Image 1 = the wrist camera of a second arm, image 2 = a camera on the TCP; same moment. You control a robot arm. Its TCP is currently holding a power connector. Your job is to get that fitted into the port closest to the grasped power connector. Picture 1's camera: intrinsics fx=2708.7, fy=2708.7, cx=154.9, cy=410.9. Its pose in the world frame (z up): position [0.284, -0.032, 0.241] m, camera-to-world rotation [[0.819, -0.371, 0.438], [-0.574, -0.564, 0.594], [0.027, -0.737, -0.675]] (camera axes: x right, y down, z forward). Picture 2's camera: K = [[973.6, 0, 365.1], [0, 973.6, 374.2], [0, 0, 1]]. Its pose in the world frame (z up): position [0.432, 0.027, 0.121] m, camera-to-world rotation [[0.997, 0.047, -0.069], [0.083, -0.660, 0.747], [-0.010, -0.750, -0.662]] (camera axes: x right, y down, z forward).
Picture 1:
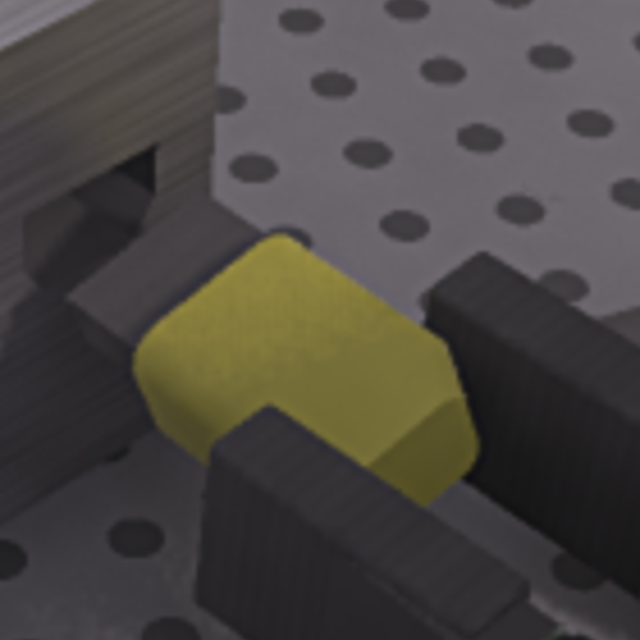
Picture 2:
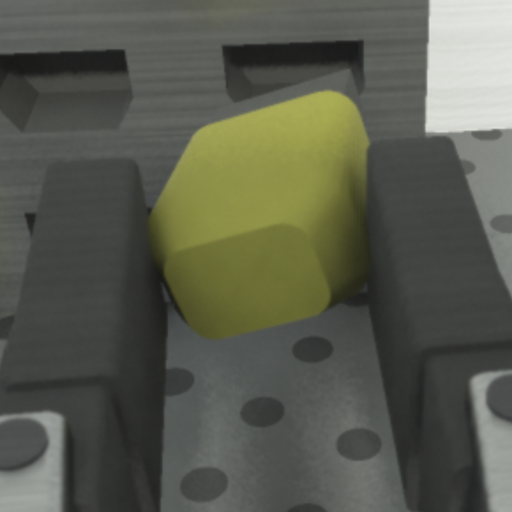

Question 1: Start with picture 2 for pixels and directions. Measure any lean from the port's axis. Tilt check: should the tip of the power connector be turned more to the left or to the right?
left
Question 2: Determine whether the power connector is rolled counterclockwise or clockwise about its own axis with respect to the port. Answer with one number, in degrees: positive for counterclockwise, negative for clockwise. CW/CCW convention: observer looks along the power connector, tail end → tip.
17
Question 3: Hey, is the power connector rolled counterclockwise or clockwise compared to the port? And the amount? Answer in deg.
17° counterclockwise
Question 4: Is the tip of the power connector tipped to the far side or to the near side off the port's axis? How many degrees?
6° to the far side
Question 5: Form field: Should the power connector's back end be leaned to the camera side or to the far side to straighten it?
The back end should be leaned 6° to the far side.
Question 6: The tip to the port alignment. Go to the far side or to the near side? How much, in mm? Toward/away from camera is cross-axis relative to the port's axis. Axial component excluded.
2.0 mm to the near side
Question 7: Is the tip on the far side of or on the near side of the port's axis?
Far side
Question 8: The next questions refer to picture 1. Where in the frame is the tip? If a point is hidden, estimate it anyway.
(148, 277)
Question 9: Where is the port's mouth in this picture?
(90, 222)
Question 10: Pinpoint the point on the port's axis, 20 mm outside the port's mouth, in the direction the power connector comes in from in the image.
(222, 313)
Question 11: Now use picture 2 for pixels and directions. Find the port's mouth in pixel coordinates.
(295, 83)
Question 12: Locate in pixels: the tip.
(297, 126)
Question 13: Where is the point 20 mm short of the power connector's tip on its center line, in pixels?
(277, 188)
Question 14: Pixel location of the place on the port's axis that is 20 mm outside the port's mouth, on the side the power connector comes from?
(297, 153)
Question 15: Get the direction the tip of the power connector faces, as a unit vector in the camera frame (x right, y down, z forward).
[0.06, -0.57, 0.82]
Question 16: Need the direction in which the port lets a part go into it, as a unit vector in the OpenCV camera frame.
[-0.07, -0.66, 0.75]
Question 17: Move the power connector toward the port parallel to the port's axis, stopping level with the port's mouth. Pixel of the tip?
(296, 96)
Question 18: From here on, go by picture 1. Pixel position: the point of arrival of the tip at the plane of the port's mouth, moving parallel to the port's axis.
(89, 237)
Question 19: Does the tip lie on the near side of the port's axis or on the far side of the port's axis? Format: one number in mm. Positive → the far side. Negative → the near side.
1.5
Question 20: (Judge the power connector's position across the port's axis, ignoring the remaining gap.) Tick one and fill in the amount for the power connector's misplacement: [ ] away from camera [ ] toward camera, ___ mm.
Away from camera, 1.5 mm
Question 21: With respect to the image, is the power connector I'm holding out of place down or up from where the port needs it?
down
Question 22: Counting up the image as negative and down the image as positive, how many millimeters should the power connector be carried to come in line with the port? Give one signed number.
-1.3 mm
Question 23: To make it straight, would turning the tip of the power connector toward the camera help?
Yes
